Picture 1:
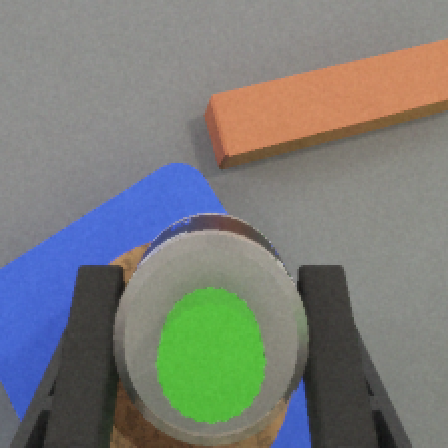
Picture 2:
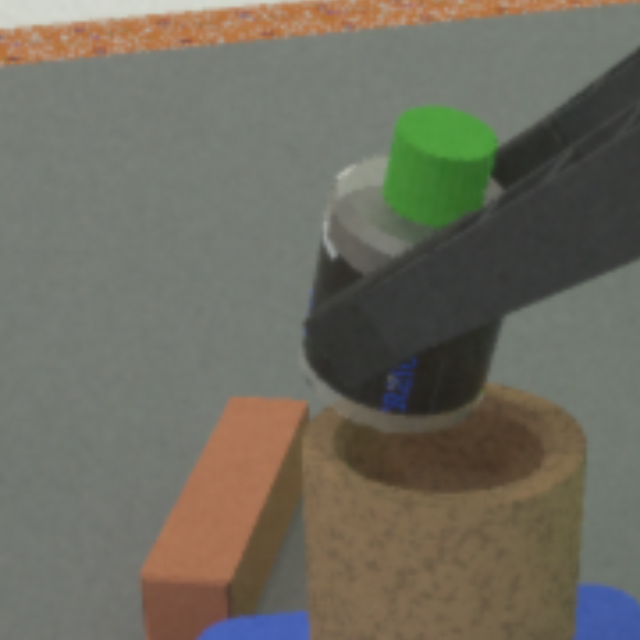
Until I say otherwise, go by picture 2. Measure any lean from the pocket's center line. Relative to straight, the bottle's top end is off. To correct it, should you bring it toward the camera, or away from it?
away
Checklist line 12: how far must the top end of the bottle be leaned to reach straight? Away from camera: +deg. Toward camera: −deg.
12°
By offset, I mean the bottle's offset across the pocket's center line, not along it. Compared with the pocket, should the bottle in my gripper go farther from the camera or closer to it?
It should go closer to the camera.
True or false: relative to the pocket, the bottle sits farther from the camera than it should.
True
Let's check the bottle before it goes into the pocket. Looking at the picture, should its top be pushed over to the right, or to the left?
Left
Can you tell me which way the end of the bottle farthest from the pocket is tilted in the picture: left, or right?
Right
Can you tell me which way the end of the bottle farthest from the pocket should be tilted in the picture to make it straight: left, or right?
Left
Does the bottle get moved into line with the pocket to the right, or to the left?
right
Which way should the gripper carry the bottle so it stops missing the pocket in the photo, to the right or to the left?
It should carry it to the right.
